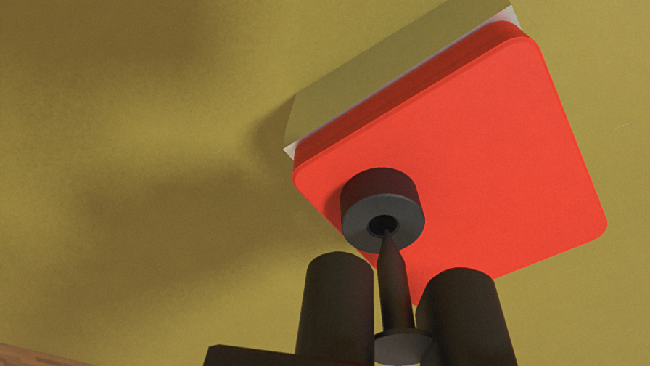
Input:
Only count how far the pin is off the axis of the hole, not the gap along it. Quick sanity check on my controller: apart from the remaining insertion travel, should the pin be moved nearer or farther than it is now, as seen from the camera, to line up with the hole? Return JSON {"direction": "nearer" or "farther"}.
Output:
{"direction": "farther"}
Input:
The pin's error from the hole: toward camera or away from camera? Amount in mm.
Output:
Toward camera, 1.5 mm.
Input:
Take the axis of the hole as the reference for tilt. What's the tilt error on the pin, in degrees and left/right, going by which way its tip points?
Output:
2° right
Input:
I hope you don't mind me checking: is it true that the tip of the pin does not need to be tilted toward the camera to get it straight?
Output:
Yes
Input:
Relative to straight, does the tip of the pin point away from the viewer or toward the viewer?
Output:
toward
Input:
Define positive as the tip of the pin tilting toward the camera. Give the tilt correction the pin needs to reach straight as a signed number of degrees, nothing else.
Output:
-5
